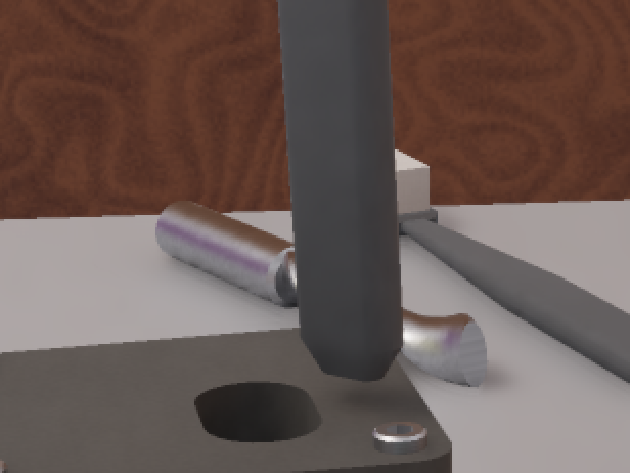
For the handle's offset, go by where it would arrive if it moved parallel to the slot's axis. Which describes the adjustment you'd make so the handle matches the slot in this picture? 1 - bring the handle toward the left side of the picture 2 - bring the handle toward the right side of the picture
1
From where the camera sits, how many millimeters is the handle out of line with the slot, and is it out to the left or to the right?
10.9 mm, to the right
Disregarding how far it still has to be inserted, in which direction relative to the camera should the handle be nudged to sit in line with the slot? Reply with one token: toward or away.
toward
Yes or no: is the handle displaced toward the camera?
No
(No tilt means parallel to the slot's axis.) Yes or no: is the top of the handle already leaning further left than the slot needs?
yes
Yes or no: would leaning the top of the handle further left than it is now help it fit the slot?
no
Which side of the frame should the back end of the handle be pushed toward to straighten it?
Right
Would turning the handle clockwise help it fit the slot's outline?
Yes.
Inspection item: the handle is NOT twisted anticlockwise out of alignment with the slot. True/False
False
